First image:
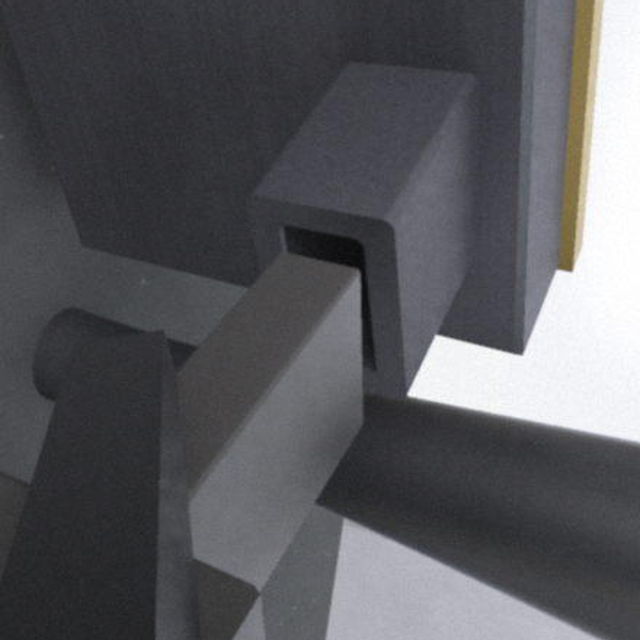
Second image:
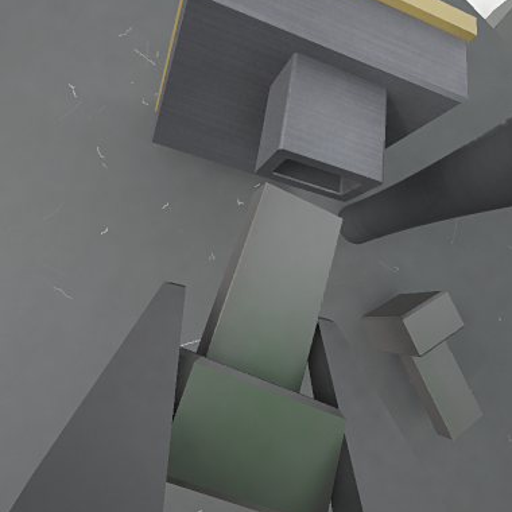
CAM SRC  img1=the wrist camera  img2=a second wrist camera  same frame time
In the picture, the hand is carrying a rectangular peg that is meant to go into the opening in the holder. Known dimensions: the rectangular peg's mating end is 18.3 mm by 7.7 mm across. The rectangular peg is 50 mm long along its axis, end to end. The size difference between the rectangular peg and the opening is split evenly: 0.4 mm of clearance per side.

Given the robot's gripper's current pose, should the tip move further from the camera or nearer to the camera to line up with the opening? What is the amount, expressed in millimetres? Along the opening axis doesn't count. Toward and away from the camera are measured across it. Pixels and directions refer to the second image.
6 mm further
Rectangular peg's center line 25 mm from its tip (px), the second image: (261, 321)
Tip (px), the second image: (297, 205)
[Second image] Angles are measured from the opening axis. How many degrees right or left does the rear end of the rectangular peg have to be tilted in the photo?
8° right.
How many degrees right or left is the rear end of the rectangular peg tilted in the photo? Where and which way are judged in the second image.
8° left.
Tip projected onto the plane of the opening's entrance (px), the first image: (362, 270)
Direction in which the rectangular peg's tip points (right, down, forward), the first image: [0.56, -0.49, 0.66]
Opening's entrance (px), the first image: (329, 301)
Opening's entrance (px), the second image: (316, 178)
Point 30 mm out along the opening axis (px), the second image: (300, 307)
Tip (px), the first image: (322, 340)
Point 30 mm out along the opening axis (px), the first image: (193, 532)
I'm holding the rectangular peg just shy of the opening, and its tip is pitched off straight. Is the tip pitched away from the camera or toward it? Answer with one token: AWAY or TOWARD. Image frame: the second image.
AWAY
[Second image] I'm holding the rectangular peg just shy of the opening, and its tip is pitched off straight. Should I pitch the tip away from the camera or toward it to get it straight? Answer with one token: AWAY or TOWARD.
TOWARD
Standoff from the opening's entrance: 10 mm
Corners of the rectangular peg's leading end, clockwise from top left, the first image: (279, 251), (360, 269), (363, 425), (290, 402)
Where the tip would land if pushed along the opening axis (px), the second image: (302, 164)
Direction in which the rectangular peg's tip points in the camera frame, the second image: [0.34, -0.87, 0.36]
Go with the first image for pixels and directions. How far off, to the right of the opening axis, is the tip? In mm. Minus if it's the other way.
1
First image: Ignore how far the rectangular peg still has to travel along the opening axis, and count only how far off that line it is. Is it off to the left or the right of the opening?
right
